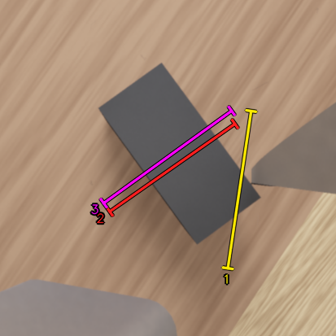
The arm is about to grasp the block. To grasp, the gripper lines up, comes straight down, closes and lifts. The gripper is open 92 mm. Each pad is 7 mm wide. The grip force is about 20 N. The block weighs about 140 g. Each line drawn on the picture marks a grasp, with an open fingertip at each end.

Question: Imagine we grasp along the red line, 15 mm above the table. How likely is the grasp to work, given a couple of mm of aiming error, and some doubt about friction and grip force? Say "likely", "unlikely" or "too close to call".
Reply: likely
